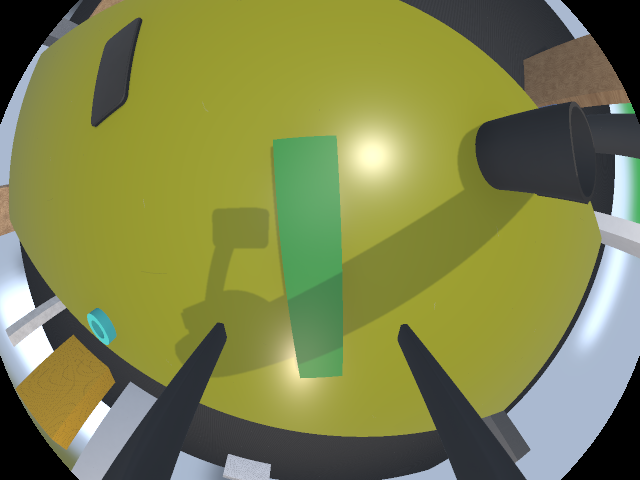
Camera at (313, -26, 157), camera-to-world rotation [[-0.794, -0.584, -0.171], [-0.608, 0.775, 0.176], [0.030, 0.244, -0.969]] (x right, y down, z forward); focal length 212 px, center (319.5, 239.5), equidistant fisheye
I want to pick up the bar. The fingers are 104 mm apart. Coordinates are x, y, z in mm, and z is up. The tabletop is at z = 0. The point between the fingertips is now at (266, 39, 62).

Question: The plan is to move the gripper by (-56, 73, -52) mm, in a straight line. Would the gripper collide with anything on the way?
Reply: No.

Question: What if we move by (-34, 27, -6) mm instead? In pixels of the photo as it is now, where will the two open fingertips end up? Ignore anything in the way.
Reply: (255, 370) and (398, 367)

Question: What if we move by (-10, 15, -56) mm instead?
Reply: (250, 307) and (371, 308)

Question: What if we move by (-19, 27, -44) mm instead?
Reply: (249, 329) and (373, 330)

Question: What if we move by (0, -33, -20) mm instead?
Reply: (259, 278) and (422, 277)
